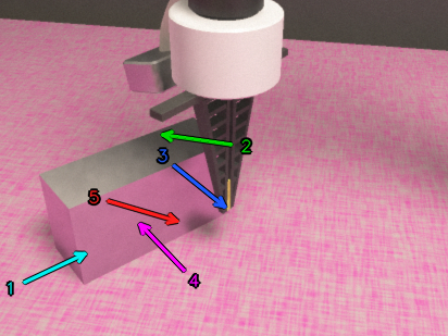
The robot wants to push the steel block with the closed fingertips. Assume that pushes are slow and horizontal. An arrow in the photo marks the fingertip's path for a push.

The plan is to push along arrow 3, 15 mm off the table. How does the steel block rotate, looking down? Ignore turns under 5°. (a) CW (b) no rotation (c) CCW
a
